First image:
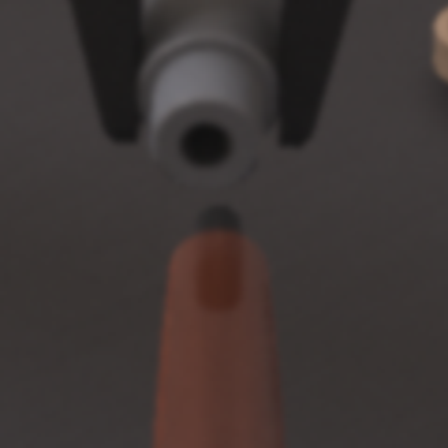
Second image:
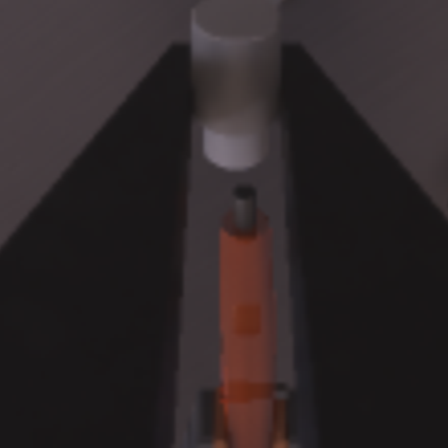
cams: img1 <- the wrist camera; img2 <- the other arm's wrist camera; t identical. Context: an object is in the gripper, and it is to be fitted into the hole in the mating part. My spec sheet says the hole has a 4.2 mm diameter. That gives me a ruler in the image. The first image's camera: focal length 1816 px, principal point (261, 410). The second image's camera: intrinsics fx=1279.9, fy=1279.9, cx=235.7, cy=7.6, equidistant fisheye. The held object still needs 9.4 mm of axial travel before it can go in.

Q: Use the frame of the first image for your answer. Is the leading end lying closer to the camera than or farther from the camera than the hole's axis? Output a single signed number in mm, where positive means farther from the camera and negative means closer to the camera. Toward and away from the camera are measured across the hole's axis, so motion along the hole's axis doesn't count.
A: 1.2
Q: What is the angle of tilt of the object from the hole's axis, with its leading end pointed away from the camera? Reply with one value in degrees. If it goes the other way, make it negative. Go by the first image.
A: -0.4
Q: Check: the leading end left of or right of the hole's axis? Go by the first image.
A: right
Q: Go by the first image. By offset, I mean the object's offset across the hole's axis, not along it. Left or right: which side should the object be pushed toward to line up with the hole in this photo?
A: left
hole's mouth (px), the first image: (206, 145)
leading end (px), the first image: (218, 222)
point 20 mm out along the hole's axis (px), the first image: (199, 289)
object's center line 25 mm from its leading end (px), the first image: (219, 430)
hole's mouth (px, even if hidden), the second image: (236, 150)
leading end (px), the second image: (244, 191)
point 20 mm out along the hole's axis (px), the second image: (236, 247)
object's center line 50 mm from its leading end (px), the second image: (249, 396)
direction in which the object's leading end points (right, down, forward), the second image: [-0.02, -0.83, -0.56]
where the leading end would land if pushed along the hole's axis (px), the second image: (244, 144)
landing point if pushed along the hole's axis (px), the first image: (221, 158)
